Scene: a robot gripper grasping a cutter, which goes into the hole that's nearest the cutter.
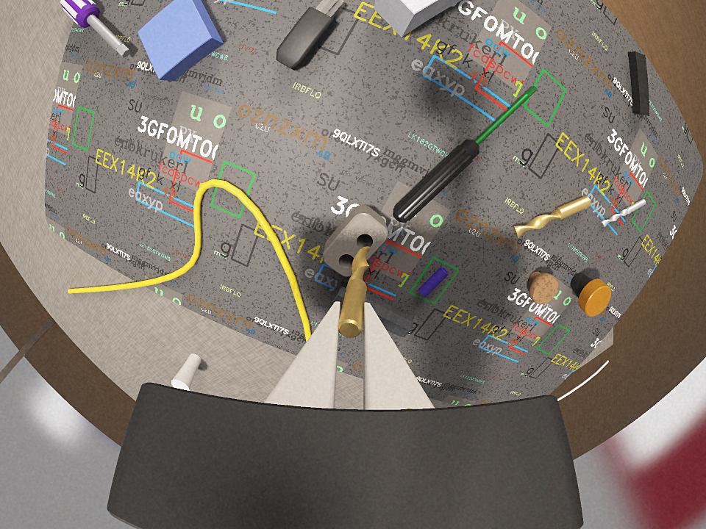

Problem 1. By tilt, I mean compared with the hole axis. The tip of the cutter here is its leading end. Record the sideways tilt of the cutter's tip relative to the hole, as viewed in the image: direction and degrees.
Right, 5°
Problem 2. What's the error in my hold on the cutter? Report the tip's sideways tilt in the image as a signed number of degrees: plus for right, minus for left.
5°
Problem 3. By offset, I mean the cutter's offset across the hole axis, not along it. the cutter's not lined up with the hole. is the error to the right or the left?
to the left
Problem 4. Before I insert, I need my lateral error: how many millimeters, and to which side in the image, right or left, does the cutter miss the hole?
1 mm, left
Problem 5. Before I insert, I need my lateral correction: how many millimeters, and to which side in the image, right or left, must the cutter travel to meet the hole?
1 mm, right
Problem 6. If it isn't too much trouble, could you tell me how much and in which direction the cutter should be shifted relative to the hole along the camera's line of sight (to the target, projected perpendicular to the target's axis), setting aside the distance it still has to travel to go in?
2 mm toward the camera
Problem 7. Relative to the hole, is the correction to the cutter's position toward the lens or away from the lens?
Toward the lens
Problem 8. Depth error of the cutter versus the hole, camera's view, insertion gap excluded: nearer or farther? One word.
farther
